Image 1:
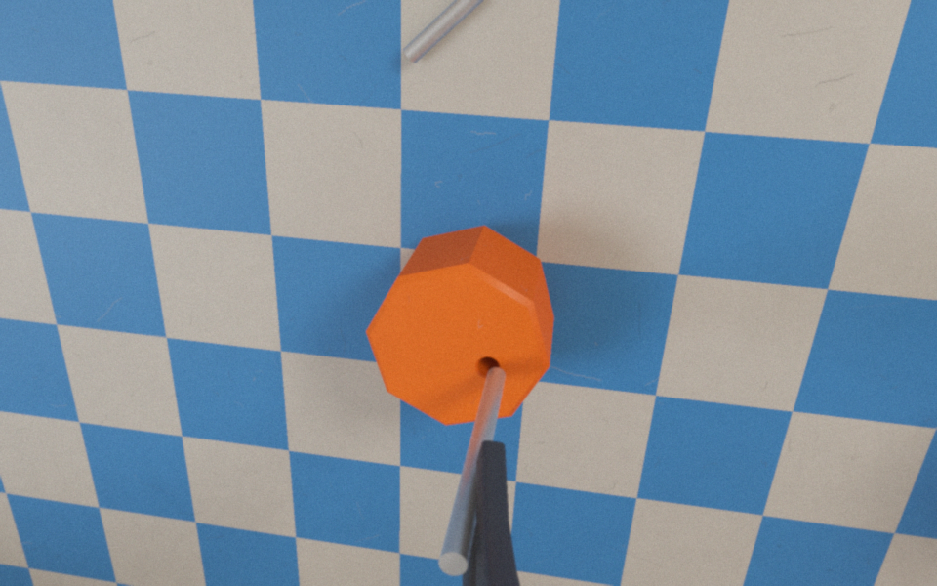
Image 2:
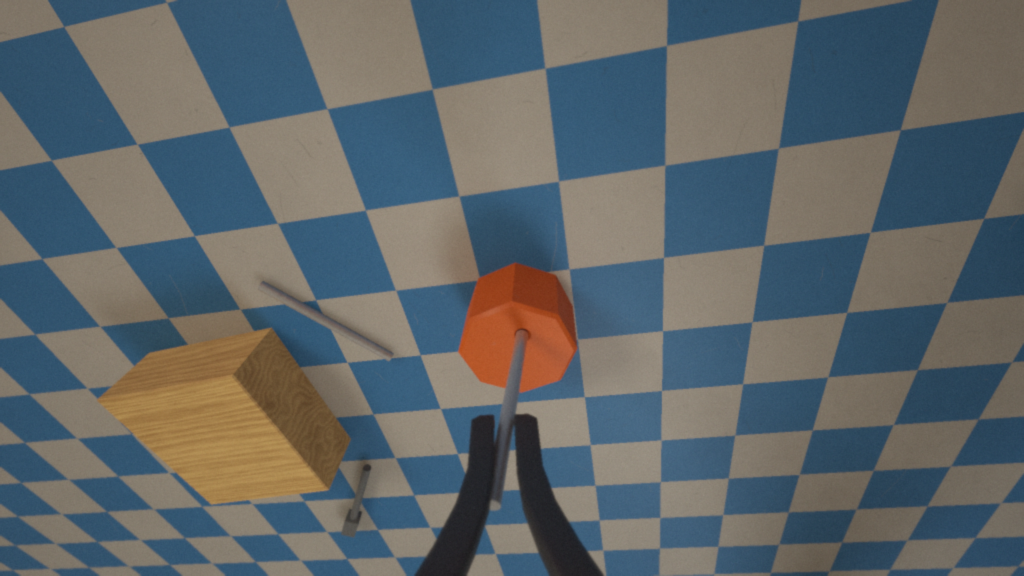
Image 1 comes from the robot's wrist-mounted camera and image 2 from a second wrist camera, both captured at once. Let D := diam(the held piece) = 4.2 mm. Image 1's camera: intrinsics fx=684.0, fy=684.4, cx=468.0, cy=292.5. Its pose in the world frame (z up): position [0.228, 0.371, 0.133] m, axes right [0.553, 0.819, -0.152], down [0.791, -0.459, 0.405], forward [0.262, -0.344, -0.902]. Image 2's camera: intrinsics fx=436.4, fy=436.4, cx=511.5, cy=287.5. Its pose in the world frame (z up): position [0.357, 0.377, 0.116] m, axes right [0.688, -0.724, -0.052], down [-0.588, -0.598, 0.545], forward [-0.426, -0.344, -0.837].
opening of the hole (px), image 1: (488, 367)
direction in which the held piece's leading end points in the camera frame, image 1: [0.14, -0.33, 0.93]
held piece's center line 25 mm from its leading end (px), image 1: (483, 433)
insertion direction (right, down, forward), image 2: [0.05, -0.54, 0.84]
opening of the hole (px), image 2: (522, 335)
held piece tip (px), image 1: (496, 375)
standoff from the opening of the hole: 2.5 mm

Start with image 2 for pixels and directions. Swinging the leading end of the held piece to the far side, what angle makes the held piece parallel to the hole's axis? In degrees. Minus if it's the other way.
0.5
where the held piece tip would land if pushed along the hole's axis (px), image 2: (522, 330)

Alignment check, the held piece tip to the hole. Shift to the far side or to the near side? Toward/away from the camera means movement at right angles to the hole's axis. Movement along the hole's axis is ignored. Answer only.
far side
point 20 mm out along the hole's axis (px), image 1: (475, 417)
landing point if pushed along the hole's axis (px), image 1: (497, 370)
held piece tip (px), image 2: (522, 334)
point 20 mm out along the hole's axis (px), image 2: (520, 376)
